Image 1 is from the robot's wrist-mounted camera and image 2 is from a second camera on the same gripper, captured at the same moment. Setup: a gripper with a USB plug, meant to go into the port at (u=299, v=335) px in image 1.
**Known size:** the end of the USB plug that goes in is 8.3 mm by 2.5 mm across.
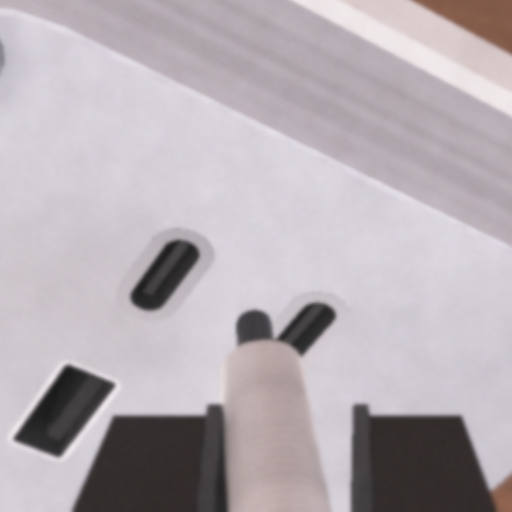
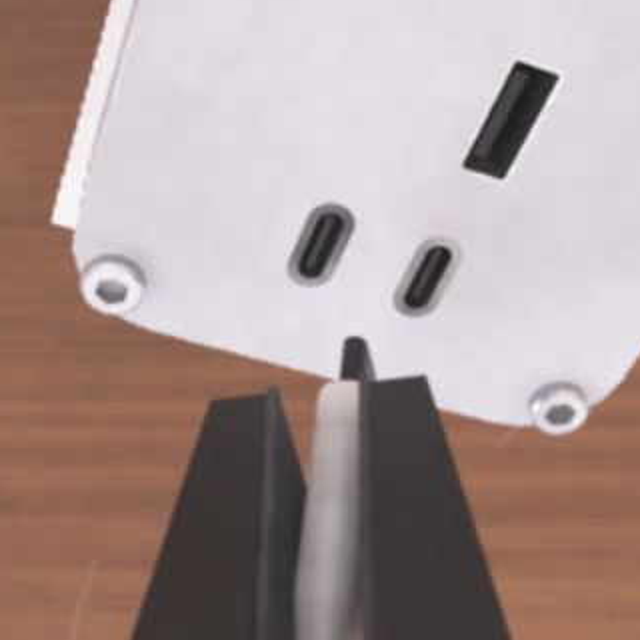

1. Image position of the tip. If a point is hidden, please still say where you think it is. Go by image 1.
[254, 358]
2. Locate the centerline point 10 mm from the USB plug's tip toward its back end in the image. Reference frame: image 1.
[267, 453]
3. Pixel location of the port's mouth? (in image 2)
[320, 246]
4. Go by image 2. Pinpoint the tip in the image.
[360, 357]
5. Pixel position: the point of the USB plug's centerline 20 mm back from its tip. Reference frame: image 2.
[341, 532]
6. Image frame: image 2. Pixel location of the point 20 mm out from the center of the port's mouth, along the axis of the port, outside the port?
[325, 370]
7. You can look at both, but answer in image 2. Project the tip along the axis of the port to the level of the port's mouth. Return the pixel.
[356, 302]
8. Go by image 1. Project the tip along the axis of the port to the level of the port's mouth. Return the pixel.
[265, 262]
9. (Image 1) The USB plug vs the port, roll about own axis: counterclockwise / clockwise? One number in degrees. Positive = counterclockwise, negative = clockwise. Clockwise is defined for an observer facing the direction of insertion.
31
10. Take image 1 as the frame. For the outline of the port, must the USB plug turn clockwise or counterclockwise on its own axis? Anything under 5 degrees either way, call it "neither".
clockwise
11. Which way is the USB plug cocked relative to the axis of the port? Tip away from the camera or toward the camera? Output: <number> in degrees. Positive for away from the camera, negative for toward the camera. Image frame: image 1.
15
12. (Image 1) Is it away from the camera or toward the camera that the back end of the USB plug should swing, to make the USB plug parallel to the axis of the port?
away
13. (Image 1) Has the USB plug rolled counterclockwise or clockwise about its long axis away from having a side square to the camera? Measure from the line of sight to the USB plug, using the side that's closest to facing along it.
clockwise
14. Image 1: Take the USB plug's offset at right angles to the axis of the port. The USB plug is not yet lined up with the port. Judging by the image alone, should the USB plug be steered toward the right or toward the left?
Toward the right
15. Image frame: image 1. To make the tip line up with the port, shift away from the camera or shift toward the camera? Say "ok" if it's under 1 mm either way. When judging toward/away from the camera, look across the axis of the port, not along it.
away
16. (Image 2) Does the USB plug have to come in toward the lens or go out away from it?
in
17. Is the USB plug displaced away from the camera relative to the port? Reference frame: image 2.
Yes
